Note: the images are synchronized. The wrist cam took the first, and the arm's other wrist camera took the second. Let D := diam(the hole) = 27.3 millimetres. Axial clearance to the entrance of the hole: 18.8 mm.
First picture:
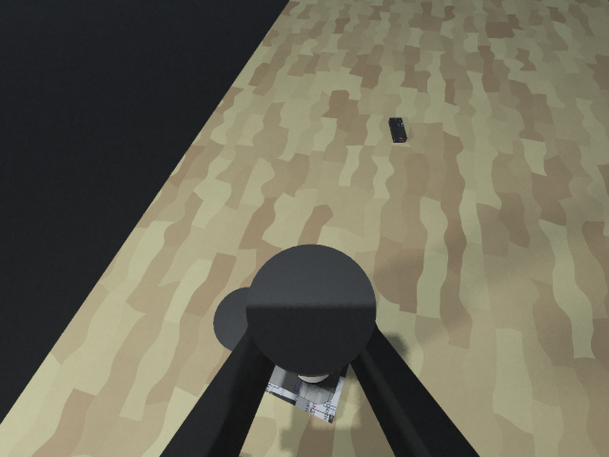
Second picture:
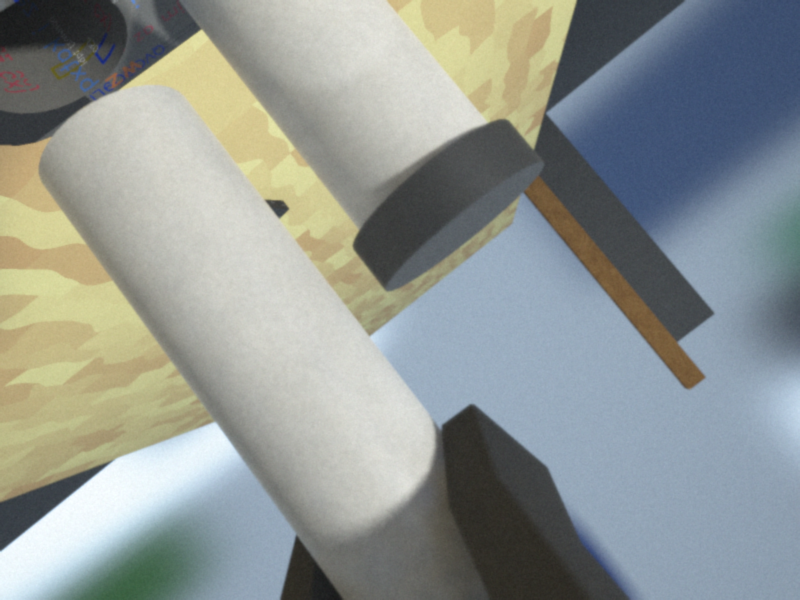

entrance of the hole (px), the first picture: [312, 361]
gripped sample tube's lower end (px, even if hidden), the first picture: [312, 358]
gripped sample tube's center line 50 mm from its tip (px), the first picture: [312, 345]
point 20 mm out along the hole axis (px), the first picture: [312, 357]
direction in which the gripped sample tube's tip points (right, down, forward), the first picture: [0.03, 0.52, 0.85]
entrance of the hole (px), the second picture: [52, 55]
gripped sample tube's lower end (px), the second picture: [115, 139]
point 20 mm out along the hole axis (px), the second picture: [119, 145]
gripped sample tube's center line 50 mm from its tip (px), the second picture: [295, 380]
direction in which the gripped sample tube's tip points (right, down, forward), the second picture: [-0.61, -0.78, 0.11]
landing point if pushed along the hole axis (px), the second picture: [52, 55]
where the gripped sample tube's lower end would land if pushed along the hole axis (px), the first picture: [312, 361]
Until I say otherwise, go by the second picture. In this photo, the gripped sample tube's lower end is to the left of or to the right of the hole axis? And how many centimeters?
0.00 cm
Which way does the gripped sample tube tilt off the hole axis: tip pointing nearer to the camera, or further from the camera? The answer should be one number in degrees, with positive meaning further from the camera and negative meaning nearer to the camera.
0
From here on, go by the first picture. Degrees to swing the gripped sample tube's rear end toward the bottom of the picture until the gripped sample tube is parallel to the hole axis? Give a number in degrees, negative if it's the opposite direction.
0
